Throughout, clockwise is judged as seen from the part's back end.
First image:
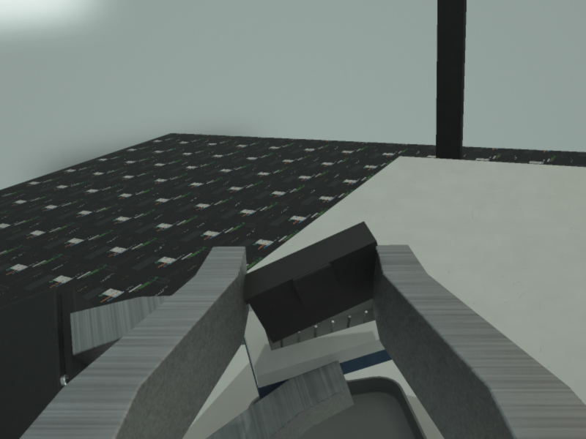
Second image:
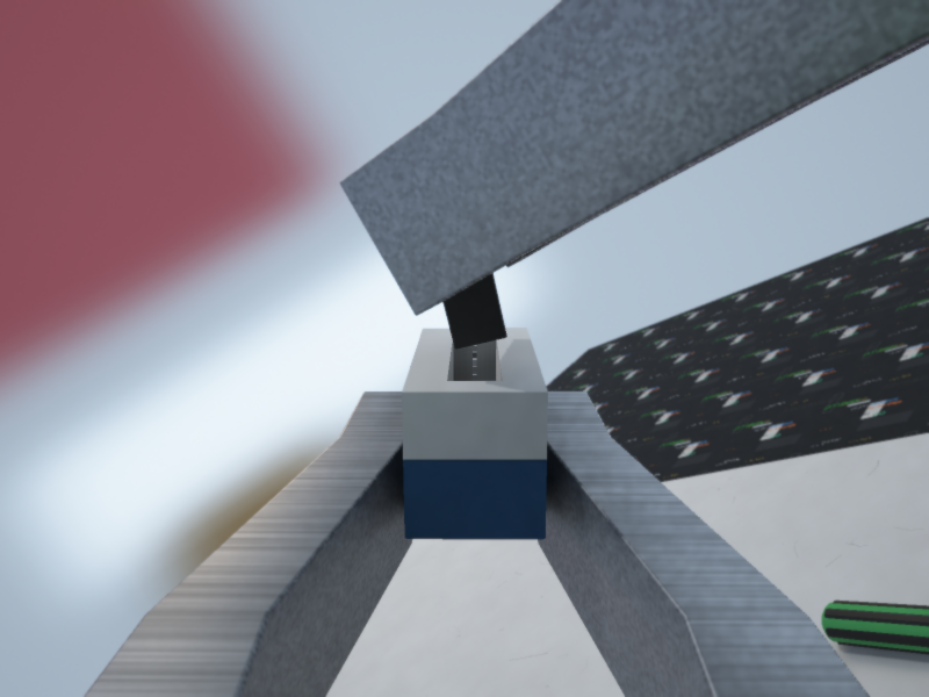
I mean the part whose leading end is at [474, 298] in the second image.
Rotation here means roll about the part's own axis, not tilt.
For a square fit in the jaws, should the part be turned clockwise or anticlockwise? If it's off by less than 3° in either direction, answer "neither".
clockwise
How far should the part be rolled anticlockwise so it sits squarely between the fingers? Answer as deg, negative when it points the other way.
-18.6
